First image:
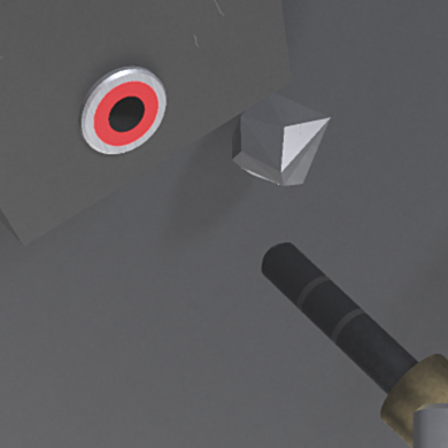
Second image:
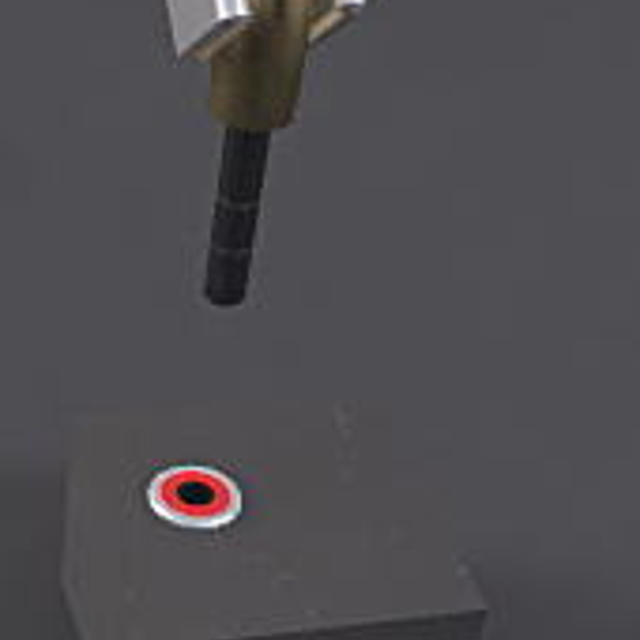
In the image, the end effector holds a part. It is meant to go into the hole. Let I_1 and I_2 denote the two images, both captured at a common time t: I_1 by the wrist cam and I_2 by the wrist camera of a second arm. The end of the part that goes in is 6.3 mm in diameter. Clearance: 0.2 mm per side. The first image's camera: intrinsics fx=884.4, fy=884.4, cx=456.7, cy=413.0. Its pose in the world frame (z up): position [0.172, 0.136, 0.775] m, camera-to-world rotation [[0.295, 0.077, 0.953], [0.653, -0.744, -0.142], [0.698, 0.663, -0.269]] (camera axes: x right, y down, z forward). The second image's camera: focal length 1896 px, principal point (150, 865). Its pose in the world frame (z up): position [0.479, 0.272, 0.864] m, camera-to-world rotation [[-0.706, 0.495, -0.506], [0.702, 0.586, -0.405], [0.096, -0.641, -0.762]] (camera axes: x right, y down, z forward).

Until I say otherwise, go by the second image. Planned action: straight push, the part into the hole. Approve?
Yes. It's lined up and straight, so guide it straight in.
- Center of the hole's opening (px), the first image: (126, 114)
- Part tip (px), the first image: (274, 255)
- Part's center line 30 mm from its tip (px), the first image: (412, 387)
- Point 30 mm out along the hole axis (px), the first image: (245, 228)
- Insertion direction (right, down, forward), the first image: [-0.70, -0.66, 0.27]
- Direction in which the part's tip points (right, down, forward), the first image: [-0.70, -0.66, 0.27]
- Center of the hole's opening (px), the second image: (195, 493)
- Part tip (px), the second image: (223, 298)
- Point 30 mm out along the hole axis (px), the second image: (218, 336)
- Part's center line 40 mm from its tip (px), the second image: (262, 36)
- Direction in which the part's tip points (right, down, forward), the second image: [-0.10, 0.64, 0.76]
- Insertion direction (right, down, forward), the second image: [-0.10, 0.64, 0.76]
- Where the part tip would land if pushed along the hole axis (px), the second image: (195, 493)
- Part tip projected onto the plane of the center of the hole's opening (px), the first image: (126, 114)
